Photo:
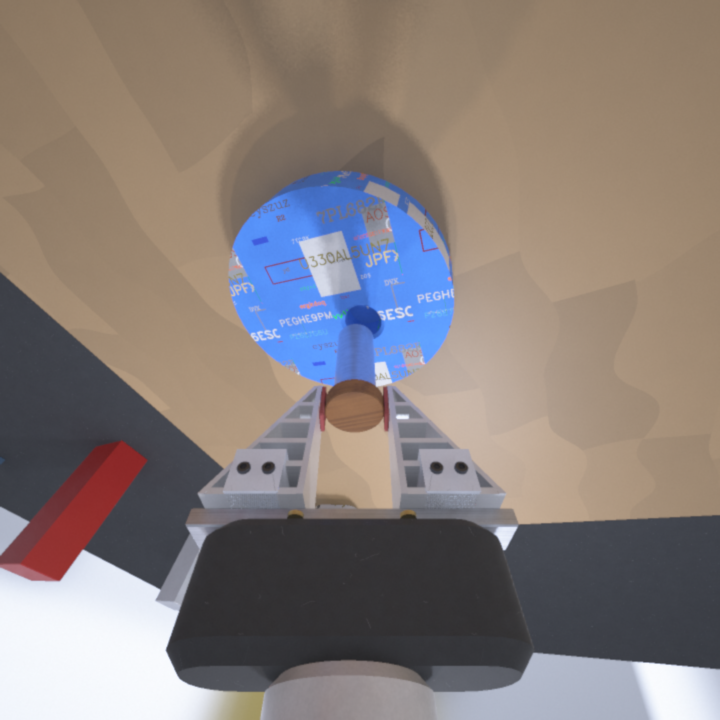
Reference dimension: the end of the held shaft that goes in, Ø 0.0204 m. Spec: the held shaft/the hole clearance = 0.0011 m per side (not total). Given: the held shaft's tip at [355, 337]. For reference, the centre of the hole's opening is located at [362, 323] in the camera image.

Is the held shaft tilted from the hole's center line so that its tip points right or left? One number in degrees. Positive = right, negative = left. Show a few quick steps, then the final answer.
Tip at [355, 337]
50 mm back along its center line: [354, 396]
If it were straight, that would be at [337, 400]
The difference has a component of 15.7 px right
At about 2.11 px/mm, that's 15.7 / 2.11 = 7.4 mm
Its rear end leans asin(7.4 / 50) = 9° that way, so its tip points left
=> -9
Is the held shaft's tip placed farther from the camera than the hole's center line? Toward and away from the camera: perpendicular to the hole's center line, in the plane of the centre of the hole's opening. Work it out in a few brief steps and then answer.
Tip at [355, 337], hole at [362, 323]
Gap along the axis ≈ 10.8 mm
Pushed straight in, it lands at [358, 327]
Its miss has a component of 4.8 px farther from the camera
Scale that way ≈ 1.34 px/mm
Offset = 4.8 / 1.34 = 3.6 mm
=> yes
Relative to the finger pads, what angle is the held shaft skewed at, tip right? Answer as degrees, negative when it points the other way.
0
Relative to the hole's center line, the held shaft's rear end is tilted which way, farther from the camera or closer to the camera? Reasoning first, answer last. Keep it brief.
Tip at [355, 337]
50 mm back along its center line: [354, 396]
If it were straight, that would be at [337, 400]
The difference has a component of 6.9 px closer to the camera
At about 1.41 px/mm, that's 6.9 / 1.41 = 4.9 mm
Its rear end leans asin(4.9 / 50) = 6° that way, so its tip points farther from the camera
=> closer
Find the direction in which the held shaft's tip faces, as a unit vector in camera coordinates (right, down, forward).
[0.00, -0.60, 0.80]
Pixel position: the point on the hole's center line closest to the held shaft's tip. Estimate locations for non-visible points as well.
[359, 333]
